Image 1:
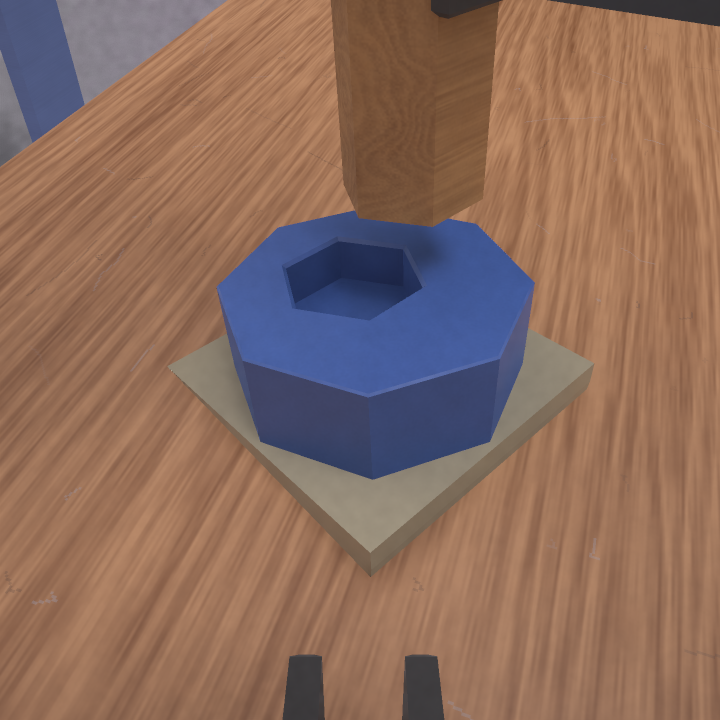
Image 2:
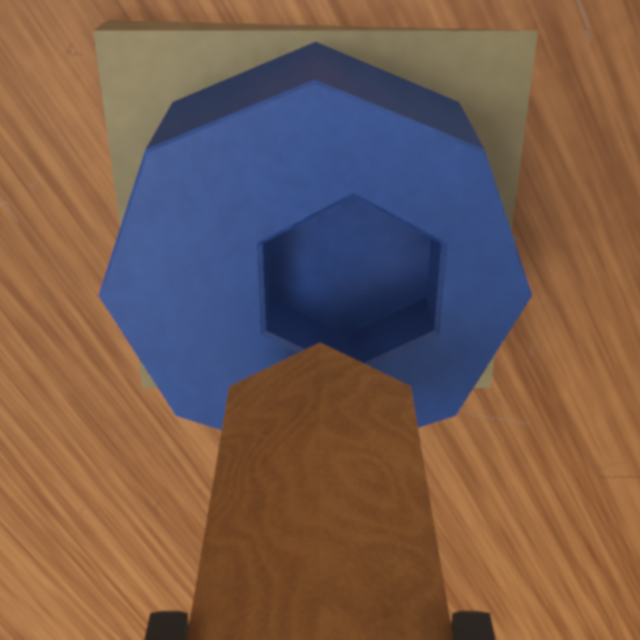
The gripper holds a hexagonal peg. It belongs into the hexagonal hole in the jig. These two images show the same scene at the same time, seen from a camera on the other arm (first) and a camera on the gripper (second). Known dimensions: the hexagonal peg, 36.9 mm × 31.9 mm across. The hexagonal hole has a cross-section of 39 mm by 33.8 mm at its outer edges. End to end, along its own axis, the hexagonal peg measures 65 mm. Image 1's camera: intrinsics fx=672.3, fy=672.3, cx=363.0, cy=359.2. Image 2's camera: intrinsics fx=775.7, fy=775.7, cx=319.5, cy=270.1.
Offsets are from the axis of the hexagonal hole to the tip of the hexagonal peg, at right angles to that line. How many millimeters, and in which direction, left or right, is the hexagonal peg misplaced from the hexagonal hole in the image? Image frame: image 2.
6.6 mm, left
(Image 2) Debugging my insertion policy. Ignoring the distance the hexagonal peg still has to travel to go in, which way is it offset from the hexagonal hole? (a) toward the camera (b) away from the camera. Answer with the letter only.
b
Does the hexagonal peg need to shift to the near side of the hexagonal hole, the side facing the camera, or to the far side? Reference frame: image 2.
near
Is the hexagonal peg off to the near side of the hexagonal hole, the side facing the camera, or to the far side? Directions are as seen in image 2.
far
